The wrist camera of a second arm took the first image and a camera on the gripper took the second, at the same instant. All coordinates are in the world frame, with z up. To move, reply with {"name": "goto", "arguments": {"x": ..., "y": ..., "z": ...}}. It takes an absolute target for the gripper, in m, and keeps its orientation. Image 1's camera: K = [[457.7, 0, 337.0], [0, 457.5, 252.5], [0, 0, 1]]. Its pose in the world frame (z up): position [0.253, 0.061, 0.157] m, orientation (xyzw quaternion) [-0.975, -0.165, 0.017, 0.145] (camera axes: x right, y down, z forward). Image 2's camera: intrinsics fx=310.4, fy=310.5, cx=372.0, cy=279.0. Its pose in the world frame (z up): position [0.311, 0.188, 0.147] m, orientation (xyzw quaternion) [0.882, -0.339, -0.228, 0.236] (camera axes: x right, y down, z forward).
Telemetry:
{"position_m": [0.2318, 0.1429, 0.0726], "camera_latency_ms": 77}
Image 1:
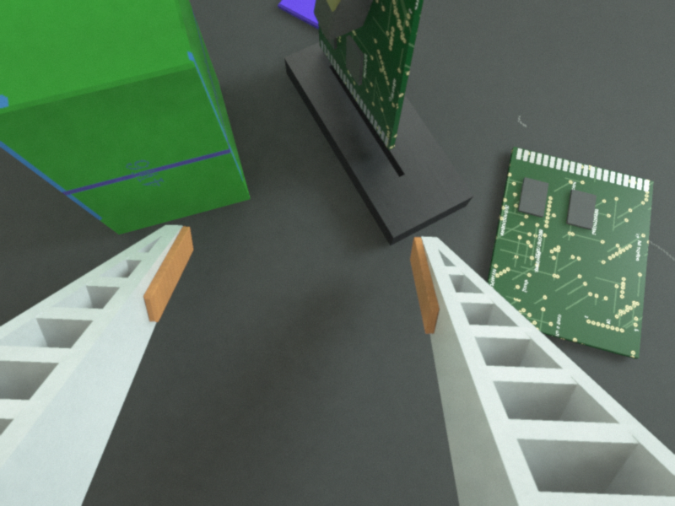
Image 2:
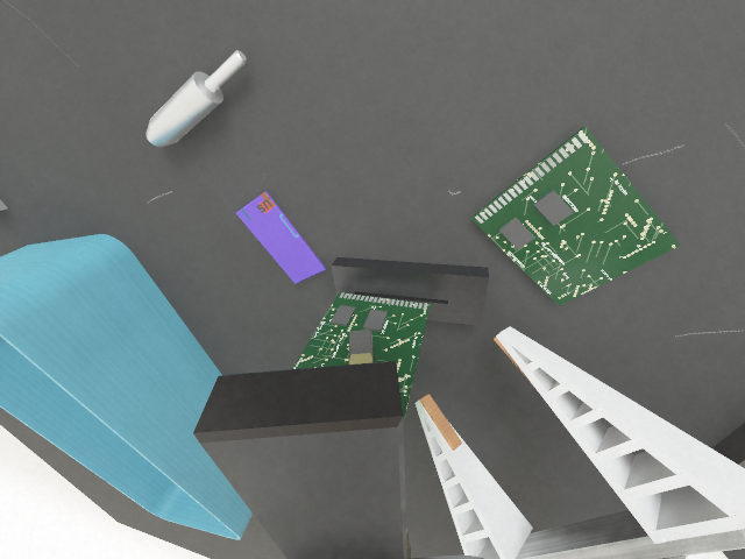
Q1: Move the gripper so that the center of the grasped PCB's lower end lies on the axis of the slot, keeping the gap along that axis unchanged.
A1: {"name": "goto", "arguments": {"x": 0.2368, "y": 0.1380, "z": 0.0726}}
